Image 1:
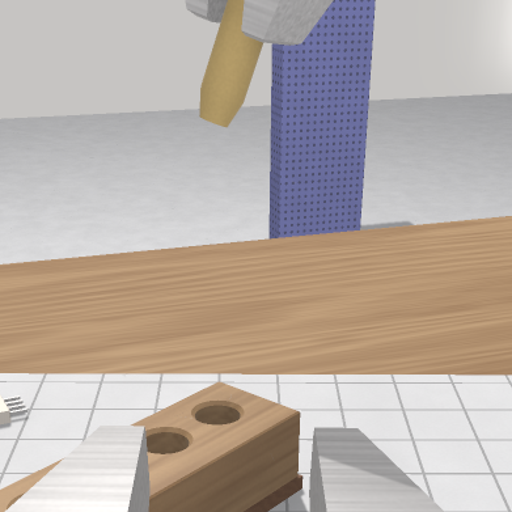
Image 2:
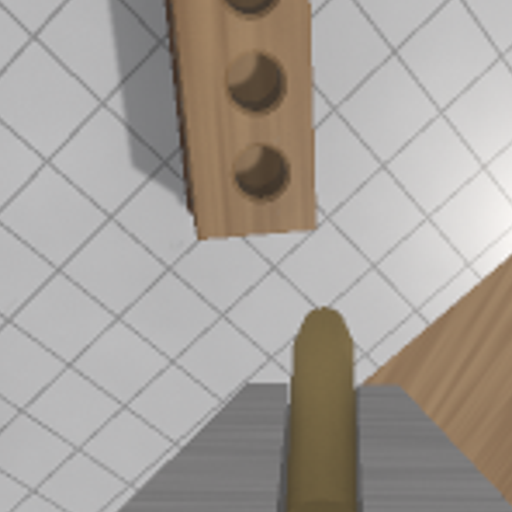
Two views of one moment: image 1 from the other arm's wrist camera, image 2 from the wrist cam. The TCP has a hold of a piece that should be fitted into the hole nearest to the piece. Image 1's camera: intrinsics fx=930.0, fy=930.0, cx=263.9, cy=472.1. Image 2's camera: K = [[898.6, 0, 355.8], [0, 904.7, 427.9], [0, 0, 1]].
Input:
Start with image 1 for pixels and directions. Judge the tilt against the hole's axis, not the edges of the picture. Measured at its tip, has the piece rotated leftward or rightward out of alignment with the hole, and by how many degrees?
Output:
Leftward, 20°
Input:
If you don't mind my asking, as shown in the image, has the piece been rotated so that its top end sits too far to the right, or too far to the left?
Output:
Its top end sits 20° too far to the right.
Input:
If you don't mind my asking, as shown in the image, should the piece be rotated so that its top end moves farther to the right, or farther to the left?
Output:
Its top end should move 20° farther to the left.
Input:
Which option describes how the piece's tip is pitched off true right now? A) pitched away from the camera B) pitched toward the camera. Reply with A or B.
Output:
B
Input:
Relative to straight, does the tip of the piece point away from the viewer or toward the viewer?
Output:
toward
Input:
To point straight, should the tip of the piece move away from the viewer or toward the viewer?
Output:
away
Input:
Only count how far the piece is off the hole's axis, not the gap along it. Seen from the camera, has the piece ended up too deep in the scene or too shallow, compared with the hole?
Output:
Too deep
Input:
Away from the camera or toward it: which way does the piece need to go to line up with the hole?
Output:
toward
